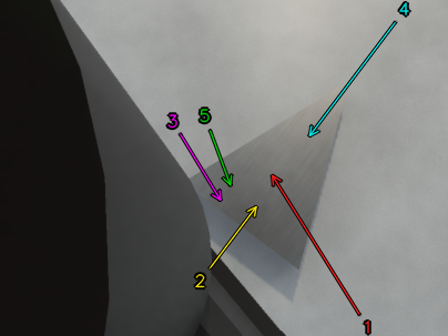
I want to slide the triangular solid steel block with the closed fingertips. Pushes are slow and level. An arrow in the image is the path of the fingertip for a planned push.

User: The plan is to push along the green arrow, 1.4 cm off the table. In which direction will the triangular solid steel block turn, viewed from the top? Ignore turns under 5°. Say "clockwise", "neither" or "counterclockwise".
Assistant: counterclockwise
